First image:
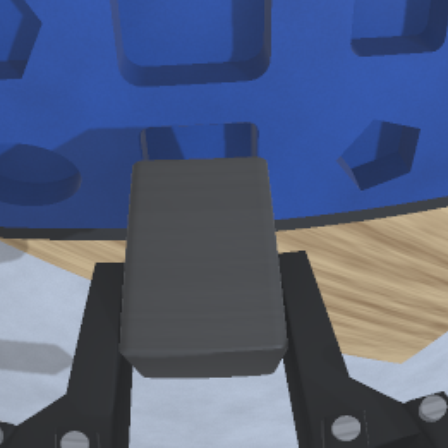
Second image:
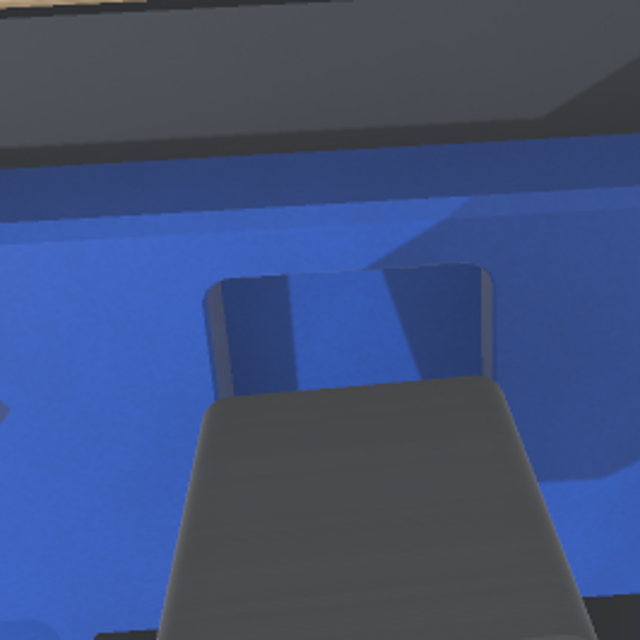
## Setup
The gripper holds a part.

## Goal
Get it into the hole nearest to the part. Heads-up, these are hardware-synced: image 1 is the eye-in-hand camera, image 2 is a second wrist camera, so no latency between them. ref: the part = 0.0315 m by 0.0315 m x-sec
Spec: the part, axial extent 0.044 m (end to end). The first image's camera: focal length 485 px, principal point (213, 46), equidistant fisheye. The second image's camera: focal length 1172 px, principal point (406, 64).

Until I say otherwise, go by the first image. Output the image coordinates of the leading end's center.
(201, 192)
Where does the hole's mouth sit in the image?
(200, 171)
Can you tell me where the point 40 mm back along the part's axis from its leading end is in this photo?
(205, 347)
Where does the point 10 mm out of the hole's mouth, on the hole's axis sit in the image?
(202, 195)
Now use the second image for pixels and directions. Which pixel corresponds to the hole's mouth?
(356, 387)
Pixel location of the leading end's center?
(361, 523)
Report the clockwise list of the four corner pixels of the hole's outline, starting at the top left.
(203, 282), (492, 264), (493, 481), (231, 498)
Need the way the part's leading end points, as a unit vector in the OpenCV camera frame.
[-0.08, -0.14, 0.99]
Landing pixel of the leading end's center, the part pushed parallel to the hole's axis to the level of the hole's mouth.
(359, 424)
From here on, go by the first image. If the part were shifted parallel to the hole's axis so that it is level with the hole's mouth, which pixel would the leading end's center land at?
(199, 156)
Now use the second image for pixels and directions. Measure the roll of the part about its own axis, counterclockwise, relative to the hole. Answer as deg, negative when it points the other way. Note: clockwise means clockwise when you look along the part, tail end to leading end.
0
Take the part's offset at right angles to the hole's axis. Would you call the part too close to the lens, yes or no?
No
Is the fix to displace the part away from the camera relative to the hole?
No
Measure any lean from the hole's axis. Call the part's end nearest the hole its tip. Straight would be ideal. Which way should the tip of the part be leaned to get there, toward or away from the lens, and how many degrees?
Toward the lens, 16°
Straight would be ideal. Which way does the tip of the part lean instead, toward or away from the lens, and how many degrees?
Away from the lens, 16°
